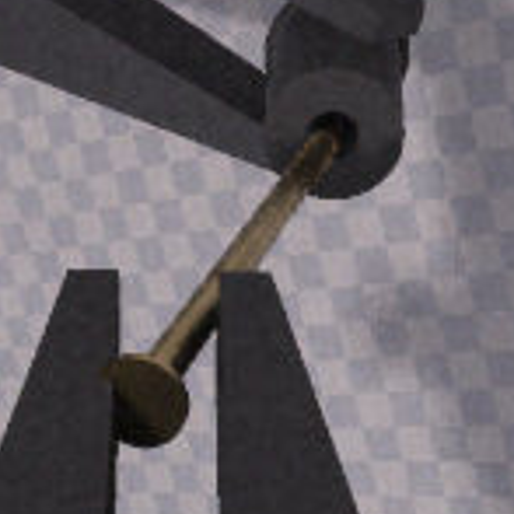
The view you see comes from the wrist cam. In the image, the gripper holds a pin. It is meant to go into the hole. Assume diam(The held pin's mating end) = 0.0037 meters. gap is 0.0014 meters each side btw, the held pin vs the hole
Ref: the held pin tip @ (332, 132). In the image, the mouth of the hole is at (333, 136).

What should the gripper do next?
Swing the pin's back end 11° right and 7° to the far side, pivoting on its tip. Move the pin 1.2 mm to the far side. Then guide it straight in.

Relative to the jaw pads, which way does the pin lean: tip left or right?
Right

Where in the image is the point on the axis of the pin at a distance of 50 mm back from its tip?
(232, 272)

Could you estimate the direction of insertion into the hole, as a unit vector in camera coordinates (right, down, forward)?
[0.12, -0.51, 0.85]

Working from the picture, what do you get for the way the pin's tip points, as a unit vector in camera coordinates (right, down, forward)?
[0.30, -0.39, 0.87]

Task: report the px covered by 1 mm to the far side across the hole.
7.1

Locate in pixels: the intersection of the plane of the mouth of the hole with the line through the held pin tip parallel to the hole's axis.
(332, 127)

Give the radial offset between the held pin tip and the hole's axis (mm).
1.3 mm
